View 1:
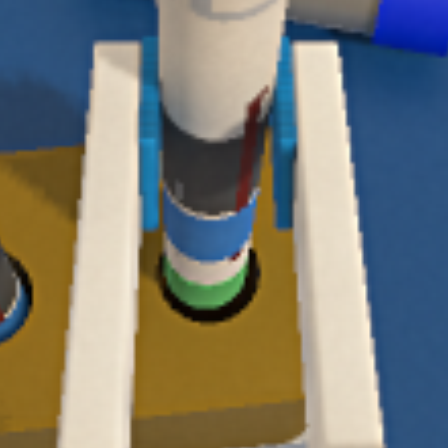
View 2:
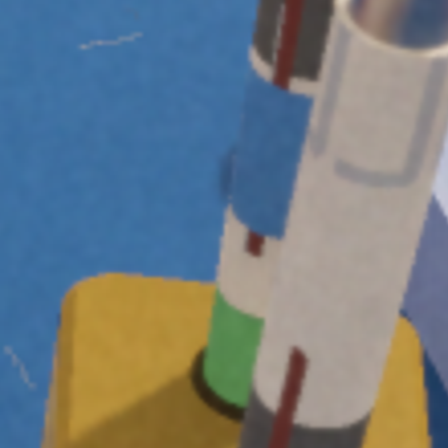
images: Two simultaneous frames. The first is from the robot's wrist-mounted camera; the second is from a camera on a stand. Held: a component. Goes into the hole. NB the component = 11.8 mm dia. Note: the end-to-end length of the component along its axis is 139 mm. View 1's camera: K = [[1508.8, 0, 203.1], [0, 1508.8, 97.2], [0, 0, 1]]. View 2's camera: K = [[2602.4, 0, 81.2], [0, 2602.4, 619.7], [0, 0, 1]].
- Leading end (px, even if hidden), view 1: (205, 270)
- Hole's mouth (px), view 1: (208, 272)
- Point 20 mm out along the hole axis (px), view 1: (208, 237)
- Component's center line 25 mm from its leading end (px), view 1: (208, 218)
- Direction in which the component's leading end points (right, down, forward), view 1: [-0.02, 0.38, 0.92]
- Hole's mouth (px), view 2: (256, 379)
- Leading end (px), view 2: (254, 379)
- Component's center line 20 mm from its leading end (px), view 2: (278, 239)
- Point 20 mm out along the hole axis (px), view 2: (287, 242)
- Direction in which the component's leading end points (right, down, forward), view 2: [-0.08, 0.68, 0.73]
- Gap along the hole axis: 0 mm
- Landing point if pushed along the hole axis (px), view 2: (254, 382)
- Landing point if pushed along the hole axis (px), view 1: (205, 271)
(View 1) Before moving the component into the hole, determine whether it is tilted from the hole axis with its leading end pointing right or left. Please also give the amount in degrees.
1° left
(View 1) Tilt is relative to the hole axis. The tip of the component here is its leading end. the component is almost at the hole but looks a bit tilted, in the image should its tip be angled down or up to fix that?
its tip should be angled up.
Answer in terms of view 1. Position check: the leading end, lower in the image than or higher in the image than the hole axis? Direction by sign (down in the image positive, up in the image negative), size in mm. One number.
0
